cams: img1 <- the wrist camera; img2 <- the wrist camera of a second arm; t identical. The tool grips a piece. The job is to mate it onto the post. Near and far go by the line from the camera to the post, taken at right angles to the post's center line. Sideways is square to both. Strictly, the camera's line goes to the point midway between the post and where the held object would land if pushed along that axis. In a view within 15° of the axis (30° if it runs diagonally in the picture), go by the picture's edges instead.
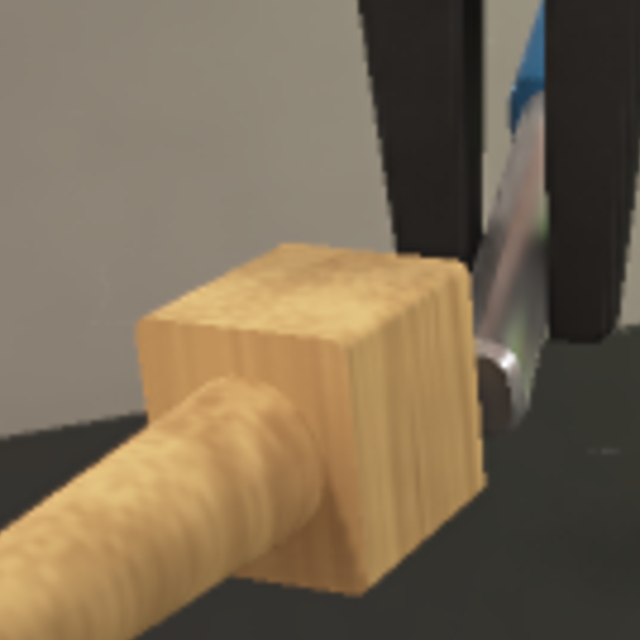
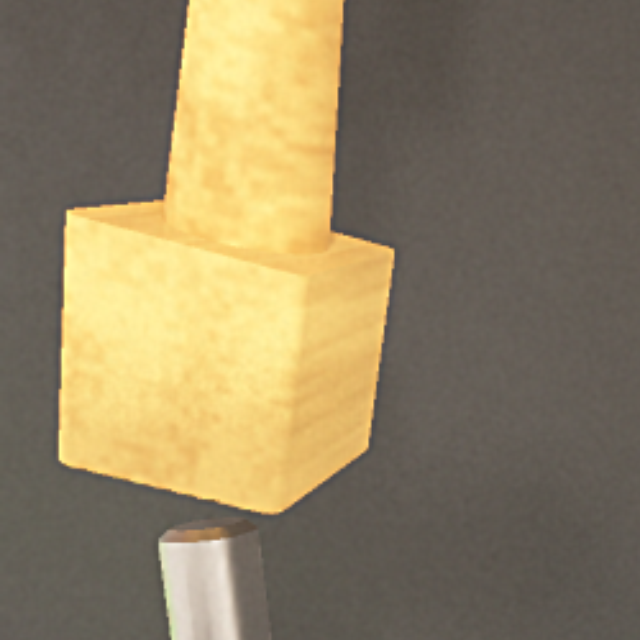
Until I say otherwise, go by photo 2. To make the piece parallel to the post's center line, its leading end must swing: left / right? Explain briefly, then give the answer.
Leading end at (229, 455)
30 mm back along its center line: (259, 120)
If it were straight, that would be at (187, 114)
The difference has a component of 67.8 px right
At about 13.4 px/mm, that's 67.8 / 13.4 = 5.1 mm
Its back end leans asin(5.1 / 30) = 10° that way, so its leading end points left
Answer: right

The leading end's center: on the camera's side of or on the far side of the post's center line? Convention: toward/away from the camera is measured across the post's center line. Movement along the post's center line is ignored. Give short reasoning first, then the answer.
Photo 2: leading end at (229, 455), post at (208, 523)
Photo 1: leading end at (383, 368), post at (482, 395)
Let g be the gap along the axis, d the offset away from photo 2's camera, and s the offset to the right in photo 2
s ≈ 2.5 mm
In photo 2 it looks 6.1 mm out along the axis: 0.99 g + 0.12 d = 6.1
In photo 1 it looks -8.8 mm across the axis (right is positive): 0.73 d - 0.69 s = -8.8
Solving: g = 7.3 mm, d = -9.7 mm
Answer: camera's side

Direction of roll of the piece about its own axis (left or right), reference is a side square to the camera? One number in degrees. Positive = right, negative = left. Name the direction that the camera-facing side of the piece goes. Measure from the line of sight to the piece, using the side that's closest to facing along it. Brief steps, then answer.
Across its leading end, its midline runs from (127, 429) to (329, 479)
Square to the camera, that would run from (111, 443) to (336, 466)
So it's rolled about 24° left
Answer: -24

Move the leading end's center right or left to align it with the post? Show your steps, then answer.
Leading end at (229, 455), post at (208, 523)
Gap along the axis ≈ 7.4 mm
Pushed straight on, it lands at (238, 533)
Its miss has a component of 29.0 px right
Scale that way ≈ 11.77 px/mm
Offset = 29.0 / 11.77 = 2.5 mm
Answer: left

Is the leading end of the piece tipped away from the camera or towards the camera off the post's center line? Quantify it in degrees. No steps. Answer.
18° away

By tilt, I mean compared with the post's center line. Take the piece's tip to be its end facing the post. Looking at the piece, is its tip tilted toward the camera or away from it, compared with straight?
away

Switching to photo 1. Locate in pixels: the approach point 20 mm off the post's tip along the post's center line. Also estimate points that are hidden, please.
(447, 522)

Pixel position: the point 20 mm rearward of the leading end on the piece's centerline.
(257, 455)

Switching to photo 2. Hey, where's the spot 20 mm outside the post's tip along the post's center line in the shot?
(182, 321)

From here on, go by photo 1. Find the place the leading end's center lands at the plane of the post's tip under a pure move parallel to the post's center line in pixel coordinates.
(399, 325)
